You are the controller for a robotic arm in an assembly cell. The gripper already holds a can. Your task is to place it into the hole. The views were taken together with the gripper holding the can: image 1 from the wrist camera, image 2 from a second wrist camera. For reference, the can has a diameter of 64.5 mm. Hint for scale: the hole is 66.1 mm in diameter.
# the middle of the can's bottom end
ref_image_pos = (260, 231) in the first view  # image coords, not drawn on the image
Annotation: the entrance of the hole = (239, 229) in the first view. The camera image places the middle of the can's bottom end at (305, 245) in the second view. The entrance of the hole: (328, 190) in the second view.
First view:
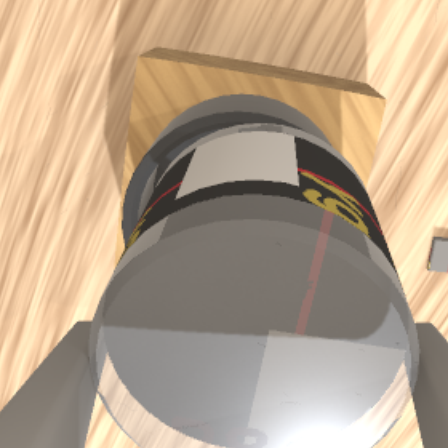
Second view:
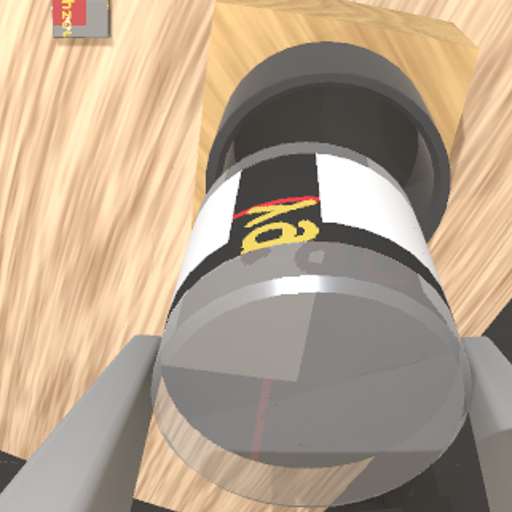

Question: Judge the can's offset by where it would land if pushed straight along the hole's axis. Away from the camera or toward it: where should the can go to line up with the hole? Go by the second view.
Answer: Toward it
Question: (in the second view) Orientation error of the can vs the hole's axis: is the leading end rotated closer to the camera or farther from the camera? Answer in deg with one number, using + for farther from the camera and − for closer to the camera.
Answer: +3
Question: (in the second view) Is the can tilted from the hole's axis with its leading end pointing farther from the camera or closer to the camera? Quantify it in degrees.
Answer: 3° farther
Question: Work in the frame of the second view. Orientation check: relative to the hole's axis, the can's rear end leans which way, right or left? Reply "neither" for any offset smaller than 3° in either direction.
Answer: neither
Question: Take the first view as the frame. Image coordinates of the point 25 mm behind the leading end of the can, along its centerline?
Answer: (258, 272)
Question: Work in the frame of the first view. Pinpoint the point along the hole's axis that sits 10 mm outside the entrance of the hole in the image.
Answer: (237, 241)
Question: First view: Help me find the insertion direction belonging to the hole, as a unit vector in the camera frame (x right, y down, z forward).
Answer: [0.01, -0.38, 0.93]
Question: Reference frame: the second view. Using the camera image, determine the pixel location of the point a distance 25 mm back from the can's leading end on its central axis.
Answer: (307, 294)
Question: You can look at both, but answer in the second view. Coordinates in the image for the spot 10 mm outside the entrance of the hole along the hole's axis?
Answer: (329, 206)
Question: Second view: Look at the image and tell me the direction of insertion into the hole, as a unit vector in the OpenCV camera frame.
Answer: [0.00, -0.55, 0.83]
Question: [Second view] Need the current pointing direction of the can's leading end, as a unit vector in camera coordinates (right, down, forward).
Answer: [-0.03, -0.51, 0.86]
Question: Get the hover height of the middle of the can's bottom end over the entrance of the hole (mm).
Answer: 19.8
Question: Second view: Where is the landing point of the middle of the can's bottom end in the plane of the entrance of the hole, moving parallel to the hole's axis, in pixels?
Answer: (306, 210)
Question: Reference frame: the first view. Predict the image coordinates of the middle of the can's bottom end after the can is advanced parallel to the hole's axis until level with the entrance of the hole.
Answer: (260, 208)
